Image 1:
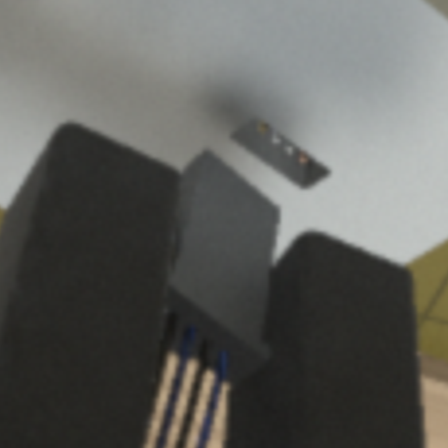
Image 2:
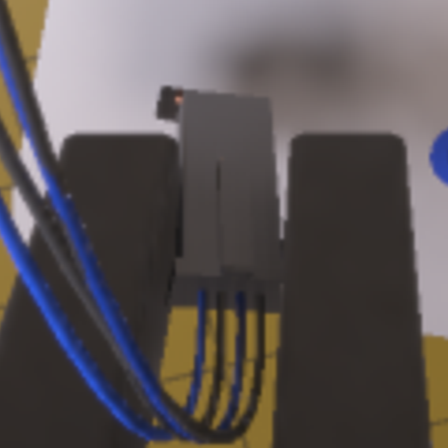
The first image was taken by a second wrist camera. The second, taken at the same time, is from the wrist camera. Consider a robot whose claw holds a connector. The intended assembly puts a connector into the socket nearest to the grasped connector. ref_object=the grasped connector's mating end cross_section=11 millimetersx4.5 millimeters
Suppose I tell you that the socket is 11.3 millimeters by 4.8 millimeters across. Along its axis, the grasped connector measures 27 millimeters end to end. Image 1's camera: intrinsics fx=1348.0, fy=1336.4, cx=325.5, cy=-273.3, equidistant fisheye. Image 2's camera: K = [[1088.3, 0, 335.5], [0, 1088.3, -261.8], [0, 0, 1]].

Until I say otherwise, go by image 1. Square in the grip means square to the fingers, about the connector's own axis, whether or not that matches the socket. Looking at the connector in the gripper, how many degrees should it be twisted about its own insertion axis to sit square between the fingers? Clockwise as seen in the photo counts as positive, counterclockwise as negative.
-14°

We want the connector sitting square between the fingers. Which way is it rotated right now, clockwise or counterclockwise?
Right now it's rotated clockwise, by 14°.

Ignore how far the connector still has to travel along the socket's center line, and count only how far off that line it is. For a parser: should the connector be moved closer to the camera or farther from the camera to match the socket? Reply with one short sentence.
It should be moved closer to the camera.

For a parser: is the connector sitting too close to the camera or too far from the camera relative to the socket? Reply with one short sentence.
It is too far from the camera.

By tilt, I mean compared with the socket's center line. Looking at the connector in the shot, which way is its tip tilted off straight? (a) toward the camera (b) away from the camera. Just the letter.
b

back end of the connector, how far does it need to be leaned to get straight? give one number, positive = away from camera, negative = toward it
+16°

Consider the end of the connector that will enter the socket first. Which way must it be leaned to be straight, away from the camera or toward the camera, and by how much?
Toward the camera, 16°

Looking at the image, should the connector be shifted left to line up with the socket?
No

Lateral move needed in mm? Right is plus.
4 mm

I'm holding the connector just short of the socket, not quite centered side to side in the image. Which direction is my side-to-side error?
Leftward.
